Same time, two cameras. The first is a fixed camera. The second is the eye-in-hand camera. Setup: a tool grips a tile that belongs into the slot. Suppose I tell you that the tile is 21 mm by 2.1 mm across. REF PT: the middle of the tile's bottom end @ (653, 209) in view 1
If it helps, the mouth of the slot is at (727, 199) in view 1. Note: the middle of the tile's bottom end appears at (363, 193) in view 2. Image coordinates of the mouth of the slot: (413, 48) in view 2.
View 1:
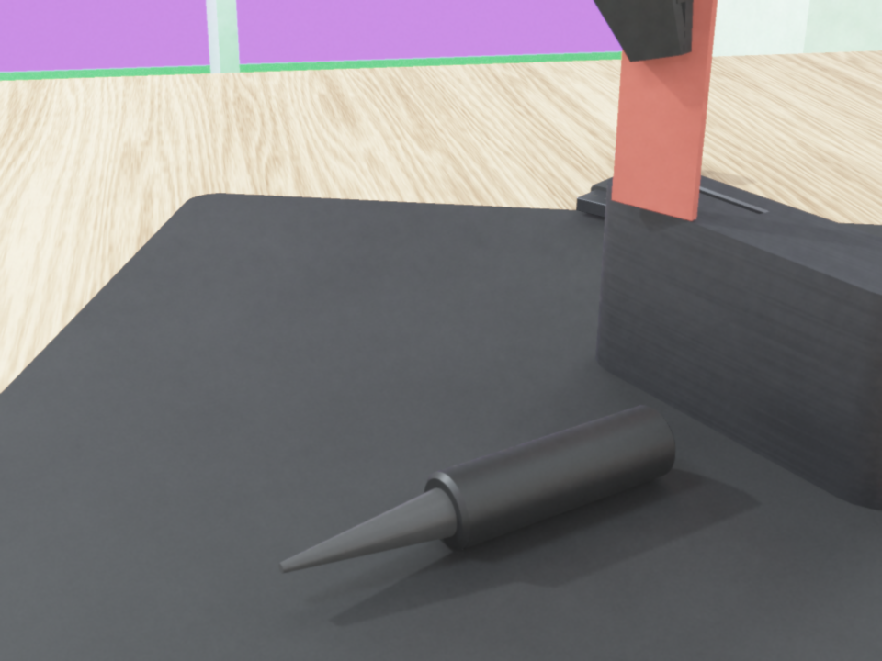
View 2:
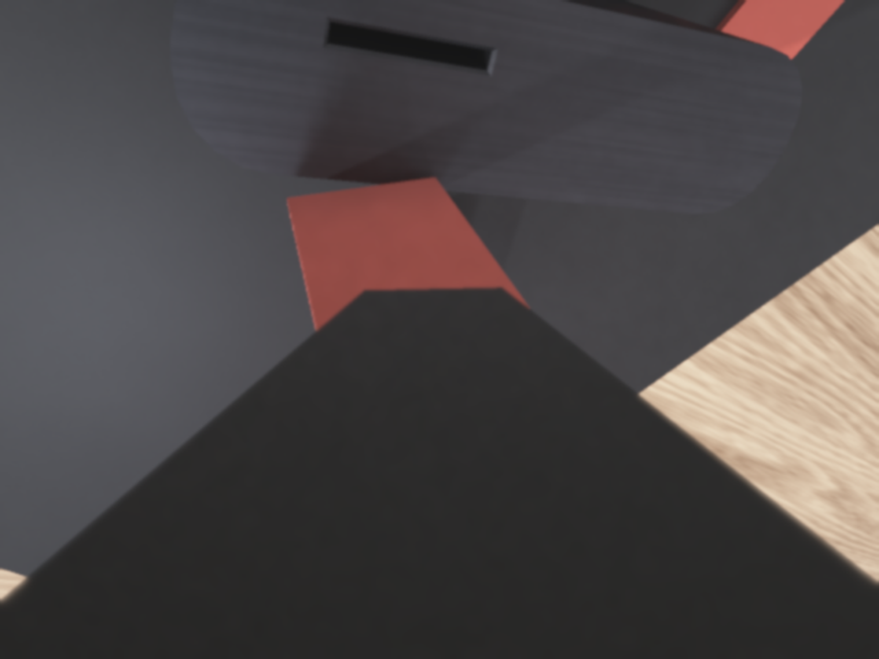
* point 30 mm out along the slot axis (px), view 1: (741, 69)
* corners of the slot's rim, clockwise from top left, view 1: (689, 188), (697, 186), (766, 211), (758, 213)
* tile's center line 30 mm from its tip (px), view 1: (664, 76)
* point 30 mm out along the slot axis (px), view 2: (497, 122)
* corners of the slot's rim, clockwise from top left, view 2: (330, 22), (493, 51), (488, 71), (327, 44)
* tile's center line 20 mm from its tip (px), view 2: (395, 262)
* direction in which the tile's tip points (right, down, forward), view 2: [-0.28, -0.57, 0.77]
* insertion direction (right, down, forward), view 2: [-0.28, -0.57, 0.77]
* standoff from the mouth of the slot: 0.2 mm
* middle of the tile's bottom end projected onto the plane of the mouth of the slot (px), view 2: (363, 193)
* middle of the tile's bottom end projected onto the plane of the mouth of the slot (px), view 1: (653, 210)
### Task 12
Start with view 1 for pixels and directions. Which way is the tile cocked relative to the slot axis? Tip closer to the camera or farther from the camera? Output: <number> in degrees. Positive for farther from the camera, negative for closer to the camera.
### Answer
0
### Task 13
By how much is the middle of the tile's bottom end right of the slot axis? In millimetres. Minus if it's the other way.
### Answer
-16.2
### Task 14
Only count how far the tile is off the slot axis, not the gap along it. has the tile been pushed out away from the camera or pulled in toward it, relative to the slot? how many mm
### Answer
pulled in toward the camera, 11.8 mm
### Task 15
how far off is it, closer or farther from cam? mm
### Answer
closer, 11.8 mm
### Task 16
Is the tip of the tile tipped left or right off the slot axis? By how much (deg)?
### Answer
0°
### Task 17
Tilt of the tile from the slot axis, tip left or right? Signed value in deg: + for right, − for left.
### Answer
0
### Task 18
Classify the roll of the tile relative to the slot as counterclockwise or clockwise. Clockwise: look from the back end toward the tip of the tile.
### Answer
counterclockwise
